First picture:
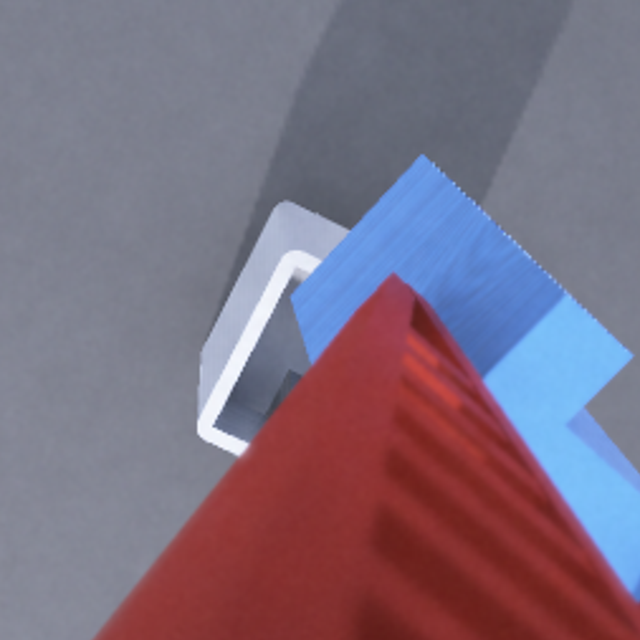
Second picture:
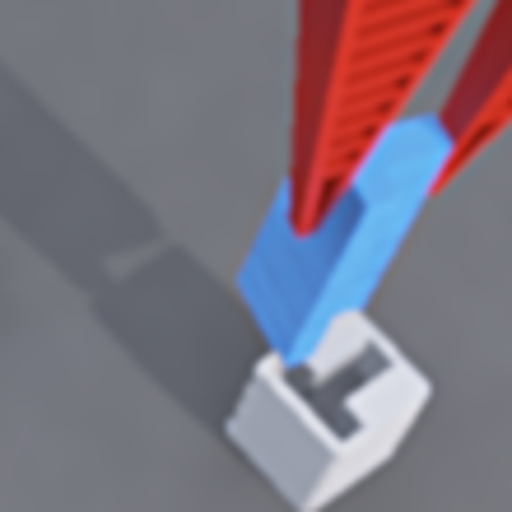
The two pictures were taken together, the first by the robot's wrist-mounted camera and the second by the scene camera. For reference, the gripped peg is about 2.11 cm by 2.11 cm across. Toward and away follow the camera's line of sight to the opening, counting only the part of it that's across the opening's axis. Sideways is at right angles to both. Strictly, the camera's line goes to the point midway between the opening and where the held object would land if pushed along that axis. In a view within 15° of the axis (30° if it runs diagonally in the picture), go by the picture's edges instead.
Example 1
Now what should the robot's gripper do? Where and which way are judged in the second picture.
Tilt the gripped peg's back end 2 degrees toward the viewer, pivoting on its leading end. Turn it 16 degrees anticlockwise, as seen from its back end. Move the gripped peg 13 mm to the right and 8 mm toward the viewer. Then slide it straight in.

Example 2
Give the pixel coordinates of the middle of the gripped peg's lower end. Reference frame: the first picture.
(424, 287)

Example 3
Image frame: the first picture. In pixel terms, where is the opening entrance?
(336, 387)

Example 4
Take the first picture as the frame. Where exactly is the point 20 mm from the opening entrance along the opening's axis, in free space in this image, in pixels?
(350, 450)

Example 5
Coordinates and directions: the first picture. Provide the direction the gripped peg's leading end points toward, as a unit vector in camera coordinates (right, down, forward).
[-0.05, -0.31, 0.95]

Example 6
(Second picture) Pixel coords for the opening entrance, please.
(344, 378)

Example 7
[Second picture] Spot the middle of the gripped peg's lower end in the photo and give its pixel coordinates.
(306, 308)

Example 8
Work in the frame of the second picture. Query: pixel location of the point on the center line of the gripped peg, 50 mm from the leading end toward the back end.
(379, 169)

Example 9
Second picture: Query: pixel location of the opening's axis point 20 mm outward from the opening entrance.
(372, 330)

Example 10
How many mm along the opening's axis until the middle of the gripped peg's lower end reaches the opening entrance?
4 mm

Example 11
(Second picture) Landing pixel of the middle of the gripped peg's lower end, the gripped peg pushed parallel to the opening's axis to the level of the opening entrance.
(301, 316)

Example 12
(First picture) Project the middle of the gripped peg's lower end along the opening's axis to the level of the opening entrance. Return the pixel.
(419, 279)
